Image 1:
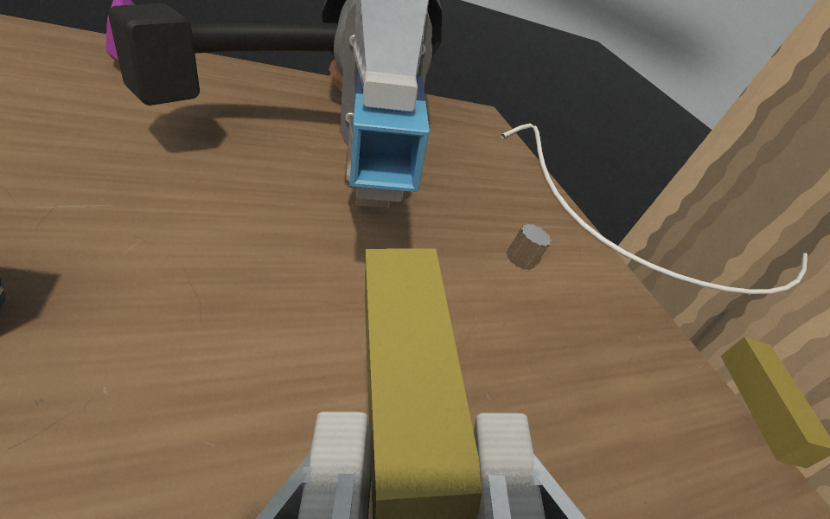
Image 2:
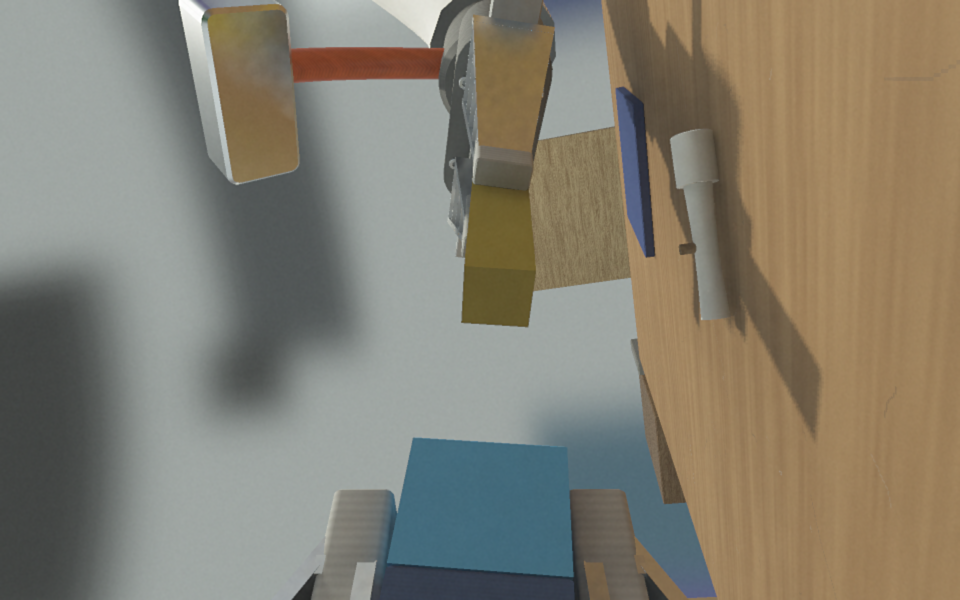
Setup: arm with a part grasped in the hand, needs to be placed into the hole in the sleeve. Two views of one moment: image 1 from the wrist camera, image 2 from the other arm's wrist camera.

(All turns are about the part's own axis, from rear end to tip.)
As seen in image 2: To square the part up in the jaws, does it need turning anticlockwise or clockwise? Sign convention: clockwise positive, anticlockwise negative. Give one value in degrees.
4.9

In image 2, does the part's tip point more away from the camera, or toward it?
toward
